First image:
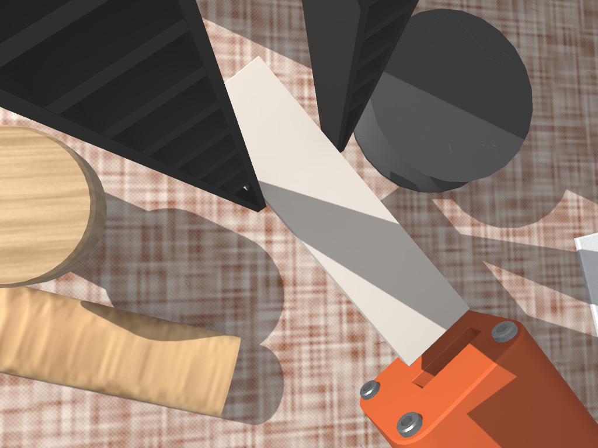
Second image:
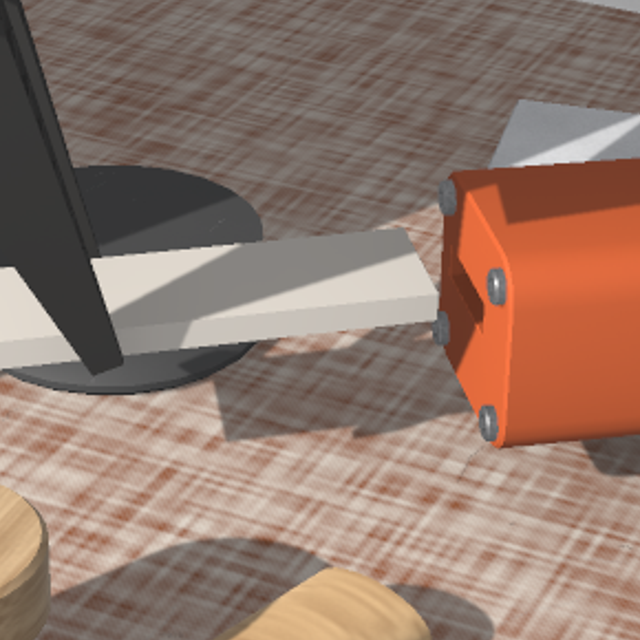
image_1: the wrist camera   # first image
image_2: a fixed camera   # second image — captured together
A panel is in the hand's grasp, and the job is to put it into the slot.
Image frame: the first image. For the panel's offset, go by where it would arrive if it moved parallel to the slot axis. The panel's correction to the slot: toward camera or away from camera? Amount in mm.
Away from camera, 4.1 mm.

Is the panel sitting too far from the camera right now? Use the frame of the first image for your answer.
No

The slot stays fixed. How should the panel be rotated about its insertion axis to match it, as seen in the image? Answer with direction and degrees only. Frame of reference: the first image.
counterclockwise 4 degrees

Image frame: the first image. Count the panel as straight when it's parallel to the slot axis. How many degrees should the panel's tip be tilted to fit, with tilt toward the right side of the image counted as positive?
-3°

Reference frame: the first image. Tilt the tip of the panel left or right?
Left

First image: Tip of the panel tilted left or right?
Right

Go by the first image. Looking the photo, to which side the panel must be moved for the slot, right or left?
Left

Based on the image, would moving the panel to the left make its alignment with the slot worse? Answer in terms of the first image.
No

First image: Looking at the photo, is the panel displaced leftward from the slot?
No
